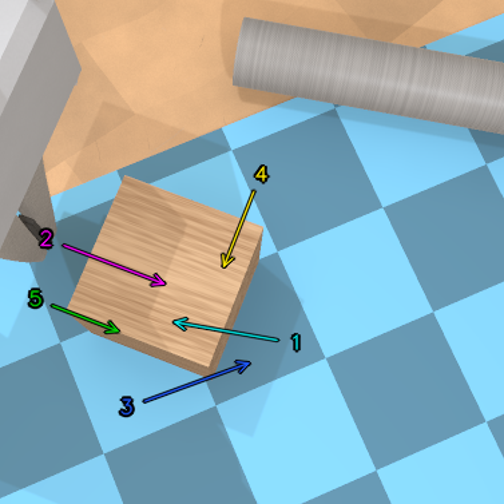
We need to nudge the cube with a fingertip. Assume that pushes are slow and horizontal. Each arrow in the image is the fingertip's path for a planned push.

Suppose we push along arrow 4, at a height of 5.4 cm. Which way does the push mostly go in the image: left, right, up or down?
down

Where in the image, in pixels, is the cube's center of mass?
(171, 284)

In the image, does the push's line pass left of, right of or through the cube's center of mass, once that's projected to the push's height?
Right of it

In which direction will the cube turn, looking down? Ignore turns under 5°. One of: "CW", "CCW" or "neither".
CW
